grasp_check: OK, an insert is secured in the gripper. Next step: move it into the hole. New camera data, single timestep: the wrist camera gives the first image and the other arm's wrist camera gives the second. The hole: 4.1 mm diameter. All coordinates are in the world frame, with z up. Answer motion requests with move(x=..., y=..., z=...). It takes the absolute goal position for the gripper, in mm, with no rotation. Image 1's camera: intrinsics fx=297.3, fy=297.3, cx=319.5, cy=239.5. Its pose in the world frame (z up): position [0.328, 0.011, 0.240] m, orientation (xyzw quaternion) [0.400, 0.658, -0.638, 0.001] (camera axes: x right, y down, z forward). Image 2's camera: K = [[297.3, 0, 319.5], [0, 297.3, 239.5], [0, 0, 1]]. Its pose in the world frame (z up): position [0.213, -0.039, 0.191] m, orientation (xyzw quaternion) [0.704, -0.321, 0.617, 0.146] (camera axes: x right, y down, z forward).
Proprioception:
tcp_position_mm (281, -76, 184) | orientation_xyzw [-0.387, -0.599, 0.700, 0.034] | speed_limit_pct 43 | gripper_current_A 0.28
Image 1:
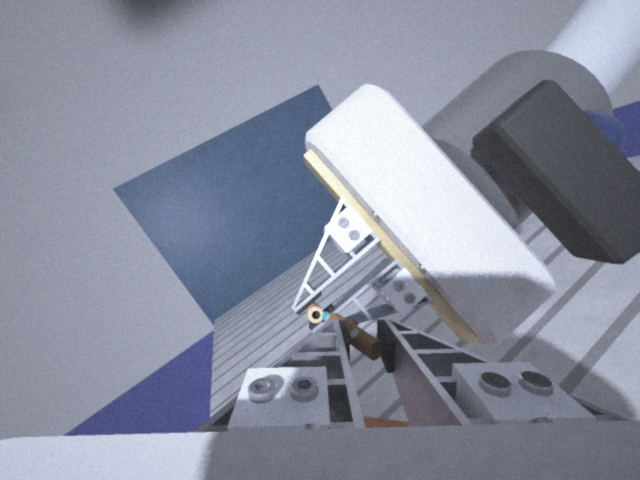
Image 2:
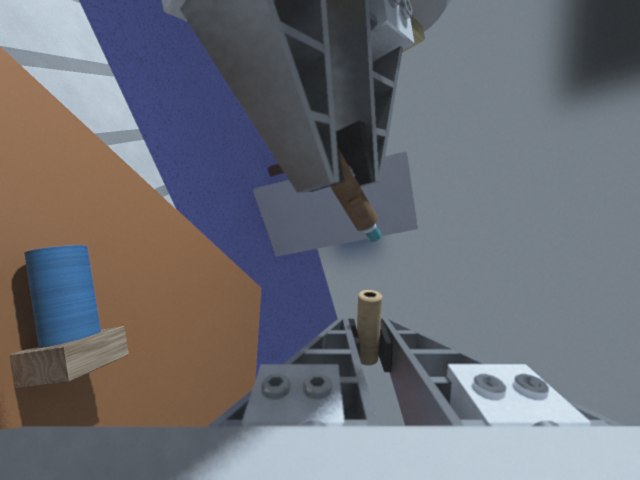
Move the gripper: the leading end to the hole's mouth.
move(x=276, y=-95, z=179)

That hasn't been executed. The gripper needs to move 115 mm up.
move(x=281, y=-76, z=299)
